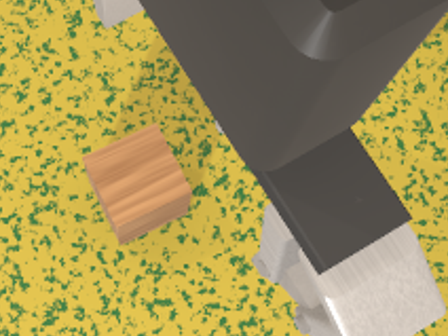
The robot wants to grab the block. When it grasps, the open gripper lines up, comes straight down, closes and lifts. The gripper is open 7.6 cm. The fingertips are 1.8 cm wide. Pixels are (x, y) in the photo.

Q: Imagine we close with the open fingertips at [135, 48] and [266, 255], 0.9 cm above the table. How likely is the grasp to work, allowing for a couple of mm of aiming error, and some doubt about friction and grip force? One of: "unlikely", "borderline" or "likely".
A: unlikely
